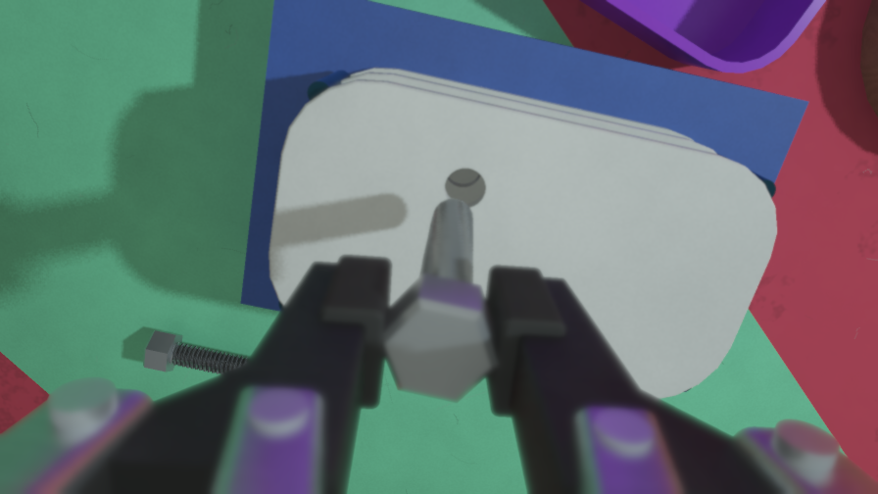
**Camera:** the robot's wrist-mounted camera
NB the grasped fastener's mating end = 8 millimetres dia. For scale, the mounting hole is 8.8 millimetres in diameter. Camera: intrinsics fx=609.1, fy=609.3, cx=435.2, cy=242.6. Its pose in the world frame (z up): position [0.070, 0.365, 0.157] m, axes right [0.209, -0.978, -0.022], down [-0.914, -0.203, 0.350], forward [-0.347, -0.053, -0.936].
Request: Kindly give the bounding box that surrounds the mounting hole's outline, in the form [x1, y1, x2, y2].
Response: [444, 168, 485, 208]
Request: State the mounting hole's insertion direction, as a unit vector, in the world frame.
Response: [0.00, 0.00, -1.00]
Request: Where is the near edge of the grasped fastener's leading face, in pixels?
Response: [451, 198]
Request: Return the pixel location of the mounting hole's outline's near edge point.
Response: [464, 168]
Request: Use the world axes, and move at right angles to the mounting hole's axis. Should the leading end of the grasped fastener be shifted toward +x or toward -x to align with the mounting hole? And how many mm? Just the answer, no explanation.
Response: +x, 3.0 mm
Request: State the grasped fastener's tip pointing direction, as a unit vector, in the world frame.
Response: [0.01, -0.04, -1.00]
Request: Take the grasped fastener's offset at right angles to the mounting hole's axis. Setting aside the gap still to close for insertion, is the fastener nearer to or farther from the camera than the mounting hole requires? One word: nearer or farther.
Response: farther
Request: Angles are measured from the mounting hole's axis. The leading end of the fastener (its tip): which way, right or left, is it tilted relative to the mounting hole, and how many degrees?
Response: Right, 2°
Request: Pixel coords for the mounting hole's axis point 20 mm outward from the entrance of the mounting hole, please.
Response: [467, 217]
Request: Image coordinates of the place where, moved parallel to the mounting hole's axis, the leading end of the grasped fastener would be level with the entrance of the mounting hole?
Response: [452, 199]
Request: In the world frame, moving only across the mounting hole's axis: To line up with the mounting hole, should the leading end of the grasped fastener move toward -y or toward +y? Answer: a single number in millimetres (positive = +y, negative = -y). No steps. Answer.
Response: -2.0
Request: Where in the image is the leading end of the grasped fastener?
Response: [452, 217]
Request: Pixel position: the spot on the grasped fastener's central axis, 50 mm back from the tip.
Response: [438, 348]
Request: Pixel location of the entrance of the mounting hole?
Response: [465, 188]
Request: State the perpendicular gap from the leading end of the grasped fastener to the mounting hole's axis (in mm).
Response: 3.7 mm
